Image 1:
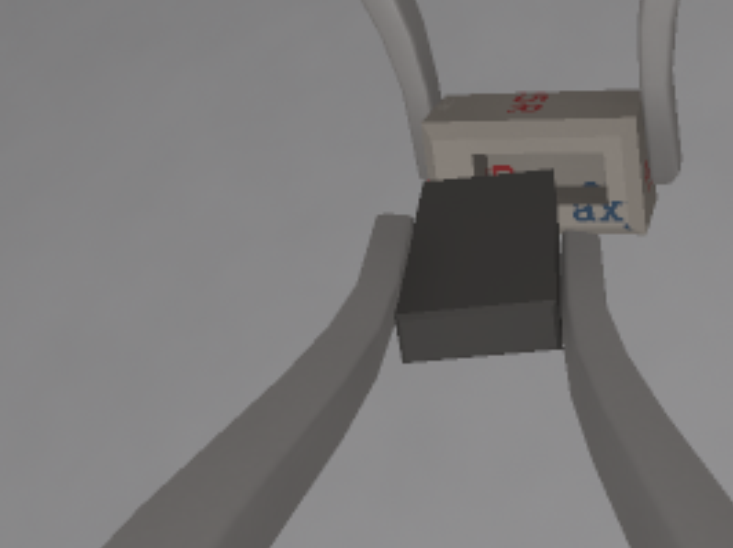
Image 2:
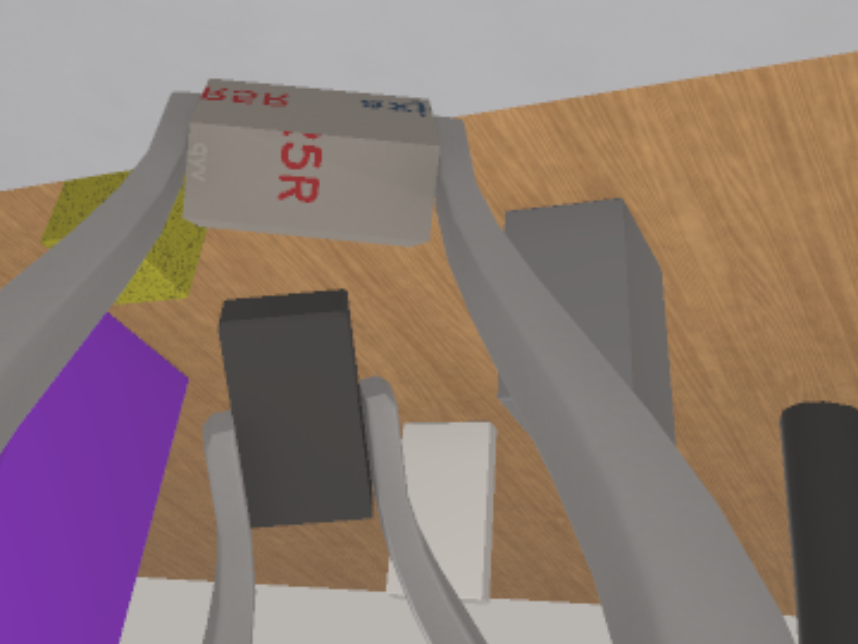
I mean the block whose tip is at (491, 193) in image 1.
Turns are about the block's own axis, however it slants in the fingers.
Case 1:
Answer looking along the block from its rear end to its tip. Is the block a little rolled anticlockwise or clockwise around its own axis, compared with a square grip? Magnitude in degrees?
12.0 deg anticlockwise
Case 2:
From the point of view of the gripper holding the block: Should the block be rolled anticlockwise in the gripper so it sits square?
no
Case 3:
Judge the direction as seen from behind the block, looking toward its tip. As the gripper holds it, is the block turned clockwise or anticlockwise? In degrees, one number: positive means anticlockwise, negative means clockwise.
12.0
